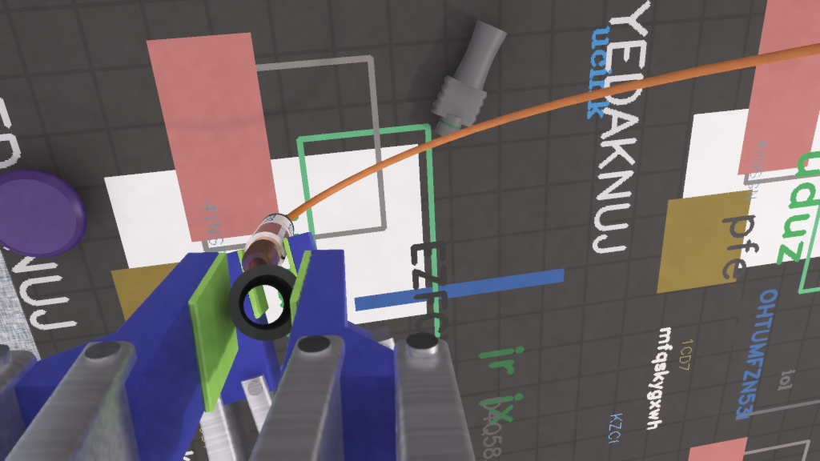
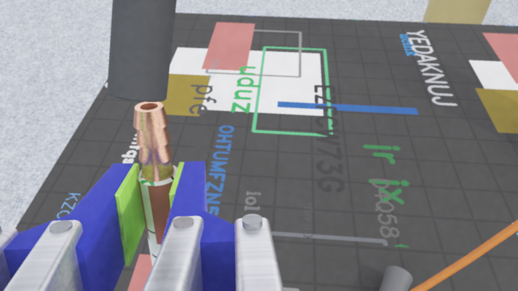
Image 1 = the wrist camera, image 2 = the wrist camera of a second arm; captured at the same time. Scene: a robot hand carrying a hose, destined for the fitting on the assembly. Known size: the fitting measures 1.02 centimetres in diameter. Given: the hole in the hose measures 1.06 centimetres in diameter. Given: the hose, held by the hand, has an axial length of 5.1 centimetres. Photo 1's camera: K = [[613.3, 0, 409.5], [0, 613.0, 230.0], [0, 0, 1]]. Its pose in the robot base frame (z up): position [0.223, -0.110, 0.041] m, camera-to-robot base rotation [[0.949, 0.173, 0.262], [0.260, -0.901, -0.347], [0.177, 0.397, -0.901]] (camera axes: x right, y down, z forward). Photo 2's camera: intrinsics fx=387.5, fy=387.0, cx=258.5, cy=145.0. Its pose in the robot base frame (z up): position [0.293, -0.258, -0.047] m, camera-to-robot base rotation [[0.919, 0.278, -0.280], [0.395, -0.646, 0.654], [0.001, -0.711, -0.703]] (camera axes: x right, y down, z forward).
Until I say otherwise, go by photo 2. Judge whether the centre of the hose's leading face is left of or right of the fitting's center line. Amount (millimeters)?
left, 3 mm
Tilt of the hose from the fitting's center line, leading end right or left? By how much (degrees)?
left, 13°
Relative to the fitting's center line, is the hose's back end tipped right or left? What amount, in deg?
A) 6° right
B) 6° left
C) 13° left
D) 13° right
D
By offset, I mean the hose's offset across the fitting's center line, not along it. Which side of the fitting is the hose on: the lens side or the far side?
the lens side
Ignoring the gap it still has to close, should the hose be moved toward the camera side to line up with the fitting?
No
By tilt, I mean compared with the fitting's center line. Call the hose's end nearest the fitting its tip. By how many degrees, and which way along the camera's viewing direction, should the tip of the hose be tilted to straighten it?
10° away from the camera
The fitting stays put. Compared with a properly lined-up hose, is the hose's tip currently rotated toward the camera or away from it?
The tip is rotated 10° toward the camera.
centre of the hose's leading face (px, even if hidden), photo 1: (263, 304)
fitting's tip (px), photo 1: (257, 266)
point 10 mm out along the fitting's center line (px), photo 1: (253, 273)
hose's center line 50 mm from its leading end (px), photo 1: (267, 302)
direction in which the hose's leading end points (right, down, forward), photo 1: [-0.24, 0.13, 0.96]
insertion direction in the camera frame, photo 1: [-0.14, -0.14, 0.98]
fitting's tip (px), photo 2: (149, 106)
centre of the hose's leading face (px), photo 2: (137, 95)
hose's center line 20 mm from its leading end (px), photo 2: (144, 15)
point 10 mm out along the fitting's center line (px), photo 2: (144, 73)
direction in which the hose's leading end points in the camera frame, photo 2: [-0.16, 0.95, 0.26]
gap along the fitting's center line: 7 mm
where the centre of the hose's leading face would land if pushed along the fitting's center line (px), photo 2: (141, 120)
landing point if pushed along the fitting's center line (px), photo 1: (266, 298)
